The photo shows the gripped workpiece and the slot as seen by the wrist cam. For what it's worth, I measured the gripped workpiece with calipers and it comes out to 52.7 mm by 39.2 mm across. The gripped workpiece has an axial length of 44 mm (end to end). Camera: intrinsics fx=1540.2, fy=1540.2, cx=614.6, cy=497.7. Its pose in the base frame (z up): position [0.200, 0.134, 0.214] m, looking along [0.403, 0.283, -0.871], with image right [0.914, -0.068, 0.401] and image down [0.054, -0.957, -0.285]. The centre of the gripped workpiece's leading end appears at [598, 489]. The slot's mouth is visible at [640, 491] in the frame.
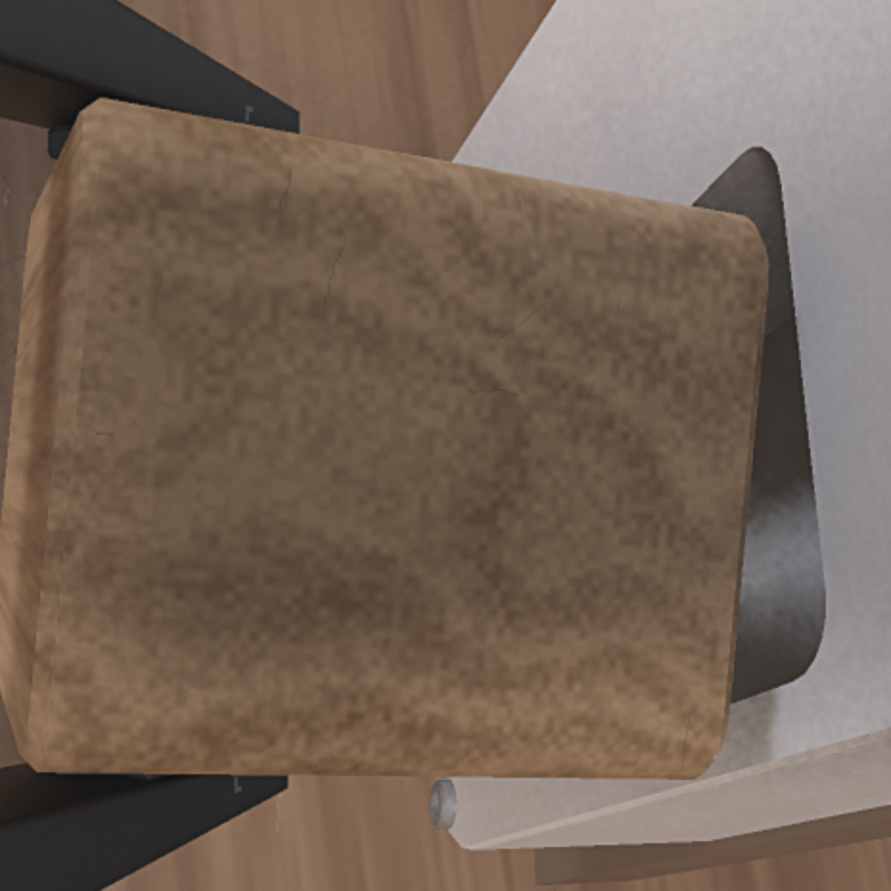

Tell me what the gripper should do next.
Turn the gripped workpiece 18° anticlockwise, as seen from its tail end. Then slide it straight in.
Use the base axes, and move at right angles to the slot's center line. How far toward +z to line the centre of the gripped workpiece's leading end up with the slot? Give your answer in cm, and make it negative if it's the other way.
0.00
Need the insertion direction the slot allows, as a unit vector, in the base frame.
[1.00, 0.00, 0.00]
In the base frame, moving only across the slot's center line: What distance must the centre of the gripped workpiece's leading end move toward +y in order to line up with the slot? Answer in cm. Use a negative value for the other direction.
0.00
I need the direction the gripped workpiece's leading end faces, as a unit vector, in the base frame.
[1.00, -0.03, -0.02]
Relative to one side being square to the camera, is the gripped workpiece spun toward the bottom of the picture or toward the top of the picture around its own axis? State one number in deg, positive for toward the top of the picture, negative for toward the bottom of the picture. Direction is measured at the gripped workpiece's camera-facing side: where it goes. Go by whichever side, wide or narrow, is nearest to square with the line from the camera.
1
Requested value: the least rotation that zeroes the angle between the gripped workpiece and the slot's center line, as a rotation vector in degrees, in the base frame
[0, -1, 1]
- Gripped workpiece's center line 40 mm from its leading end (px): [88, 440]
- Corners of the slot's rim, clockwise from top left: [774, 120], [833, 667], [538, 774], [517, 381]
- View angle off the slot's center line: 65°
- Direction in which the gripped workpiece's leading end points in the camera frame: [0.91, 0.08, 0.41]
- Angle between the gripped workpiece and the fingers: 37°
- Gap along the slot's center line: 0.38 cm
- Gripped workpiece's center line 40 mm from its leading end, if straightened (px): [86, 457]
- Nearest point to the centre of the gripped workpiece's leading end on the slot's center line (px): [597, 489]
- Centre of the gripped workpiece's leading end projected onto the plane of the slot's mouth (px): [640, 492]
